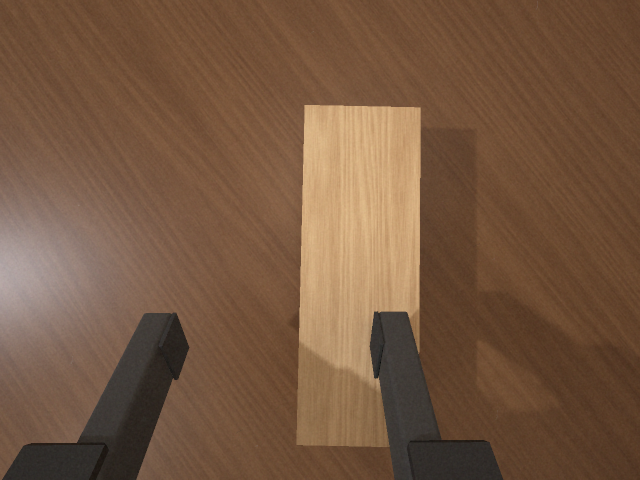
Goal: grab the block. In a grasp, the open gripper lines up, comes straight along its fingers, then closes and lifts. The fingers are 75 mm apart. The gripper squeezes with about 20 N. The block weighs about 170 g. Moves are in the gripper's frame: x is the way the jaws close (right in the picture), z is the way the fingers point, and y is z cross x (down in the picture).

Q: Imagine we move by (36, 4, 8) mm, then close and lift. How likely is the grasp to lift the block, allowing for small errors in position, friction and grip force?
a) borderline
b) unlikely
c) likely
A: a
